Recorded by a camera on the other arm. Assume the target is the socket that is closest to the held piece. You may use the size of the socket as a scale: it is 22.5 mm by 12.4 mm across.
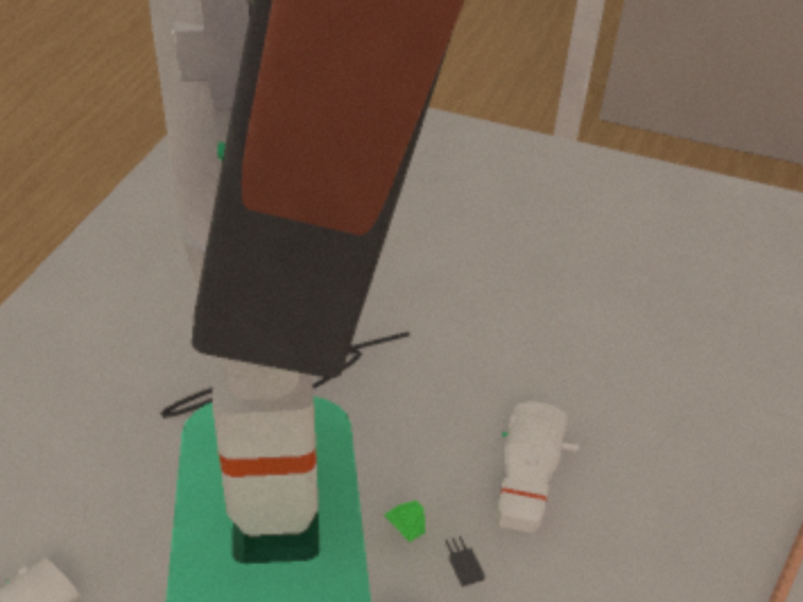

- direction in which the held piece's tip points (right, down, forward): [0.01, 0.71, 0.70]
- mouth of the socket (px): (275, 507)
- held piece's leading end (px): (274, 492)
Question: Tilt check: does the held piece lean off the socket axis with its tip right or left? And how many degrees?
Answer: 0 degrees
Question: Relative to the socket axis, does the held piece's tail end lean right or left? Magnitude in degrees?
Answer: 0 degrees
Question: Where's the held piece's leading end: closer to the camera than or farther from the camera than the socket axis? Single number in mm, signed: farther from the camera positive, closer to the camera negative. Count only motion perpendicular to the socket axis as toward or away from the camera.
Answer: 0
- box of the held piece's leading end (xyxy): [240, 453, 308, 535]
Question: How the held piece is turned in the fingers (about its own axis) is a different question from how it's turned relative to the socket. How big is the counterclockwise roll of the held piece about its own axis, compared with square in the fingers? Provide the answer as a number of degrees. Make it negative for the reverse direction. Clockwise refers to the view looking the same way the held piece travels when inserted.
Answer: 0
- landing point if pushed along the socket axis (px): (275, 507)
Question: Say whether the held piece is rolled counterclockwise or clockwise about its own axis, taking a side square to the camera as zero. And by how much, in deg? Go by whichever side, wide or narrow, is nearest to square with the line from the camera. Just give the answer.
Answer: 3 degrees clockwise
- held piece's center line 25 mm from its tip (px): (261, 343)
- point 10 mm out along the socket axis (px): (270, 454)
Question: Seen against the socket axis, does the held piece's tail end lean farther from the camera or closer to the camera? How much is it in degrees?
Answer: 0 degrees
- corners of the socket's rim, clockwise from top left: (234, 460), (314, 456), (321, 560), (231, 565)
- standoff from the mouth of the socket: 3 mm
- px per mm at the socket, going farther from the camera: 4.6
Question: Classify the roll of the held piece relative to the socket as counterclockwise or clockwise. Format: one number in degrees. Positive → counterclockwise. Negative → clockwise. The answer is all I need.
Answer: 0
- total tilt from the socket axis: 0 degrees
